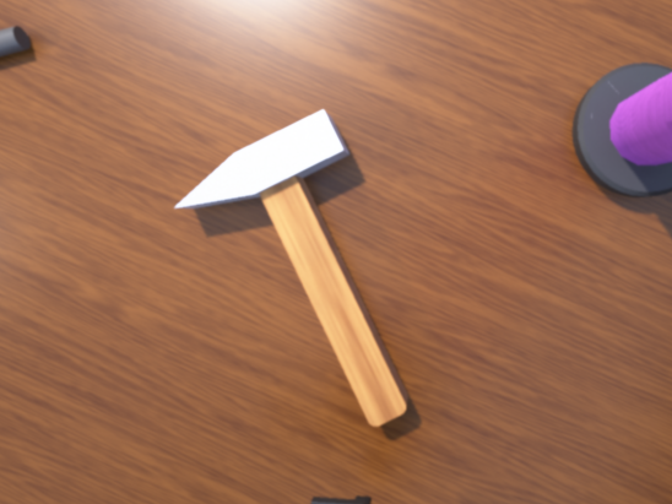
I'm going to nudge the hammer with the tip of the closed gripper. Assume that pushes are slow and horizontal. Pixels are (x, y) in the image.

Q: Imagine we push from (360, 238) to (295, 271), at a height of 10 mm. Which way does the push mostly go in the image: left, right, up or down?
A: left

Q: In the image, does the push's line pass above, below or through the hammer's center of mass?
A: Below it

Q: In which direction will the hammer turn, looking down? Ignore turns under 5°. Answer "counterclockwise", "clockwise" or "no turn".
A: clockwise
